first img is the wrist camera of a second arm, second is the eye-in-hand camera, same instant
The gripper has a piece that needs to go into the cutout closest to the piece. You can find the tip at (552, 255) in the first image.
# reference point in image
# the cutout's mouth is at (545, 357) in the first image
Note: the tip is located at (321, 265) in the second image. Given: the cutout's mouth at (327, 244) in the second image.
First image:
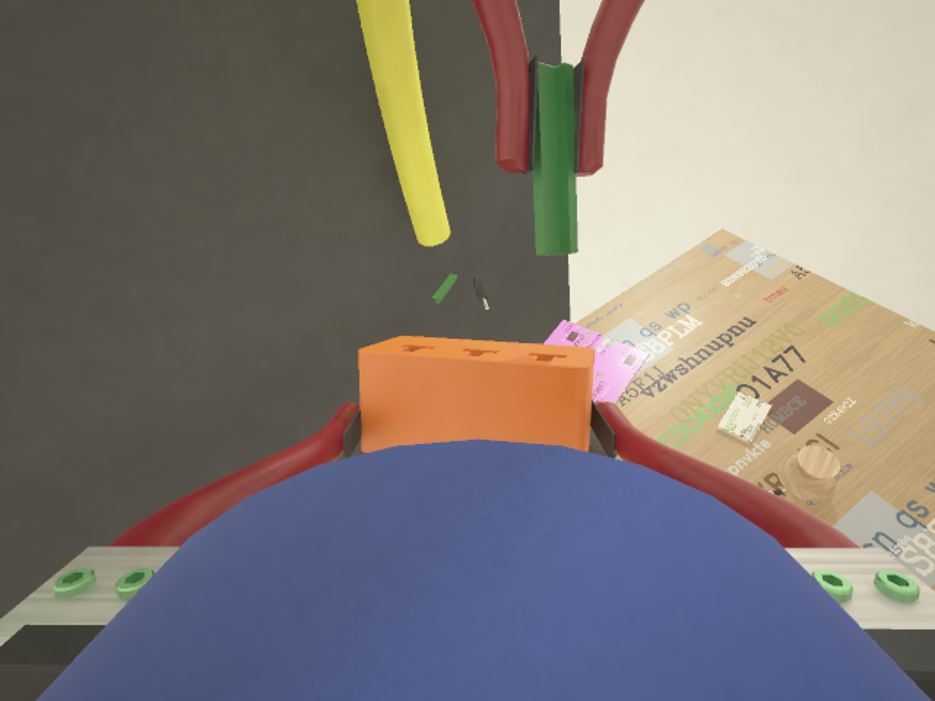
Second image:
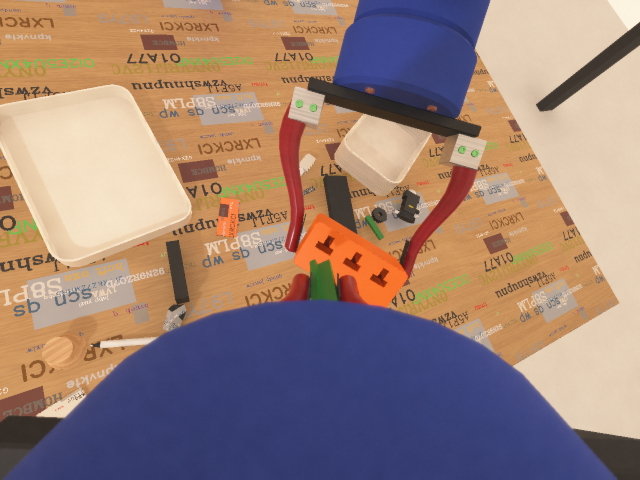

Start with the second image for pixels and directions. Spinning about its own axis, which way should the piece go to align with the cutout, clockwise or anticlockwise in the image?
It should go anticlockwise.
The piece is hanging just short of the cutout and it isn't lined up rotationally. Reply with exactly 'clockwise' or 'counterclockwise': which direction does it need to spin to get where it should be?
counterclockwise
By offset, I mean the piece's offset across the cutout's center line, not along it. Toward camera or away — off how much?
3.9 mm away from the camera.
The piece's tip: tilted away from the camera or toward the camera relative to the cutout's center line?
Toward
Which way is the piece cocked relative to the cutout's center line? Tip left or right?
Left
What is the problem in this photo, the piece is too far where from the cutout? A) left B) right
A
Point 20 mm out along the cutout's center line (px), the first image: (548, 279)
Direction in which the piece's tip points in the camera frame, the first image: [0.07, 0.98, 0.17]
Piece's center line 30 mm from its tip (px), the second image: (325, 291)
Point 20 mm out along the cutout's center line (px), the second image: (327, 254)
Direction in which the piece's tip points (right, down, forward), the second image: [-0.05, -0.30, 0.95]
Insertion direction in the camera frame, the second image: [0.02, -0.26, 0.96]
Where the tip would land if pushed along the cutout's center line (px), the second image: (322, 250)
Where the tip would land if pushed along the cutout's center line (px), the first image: (548, 354)
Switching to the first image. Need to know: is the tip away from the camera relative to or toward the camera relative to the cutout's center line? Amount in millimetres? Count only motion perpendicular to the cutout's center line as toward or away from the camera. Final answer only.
Away, 4.5 mm
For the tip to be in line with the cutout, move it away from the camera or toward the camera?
Toward
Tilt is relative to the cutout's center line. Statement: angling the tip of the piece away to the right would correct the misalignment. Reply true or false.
false
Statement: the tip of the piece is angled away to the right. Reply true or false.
true
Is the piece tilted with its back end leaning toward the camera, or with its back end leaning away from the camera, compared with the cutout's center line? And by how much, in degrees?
Away, 0.6 degrees
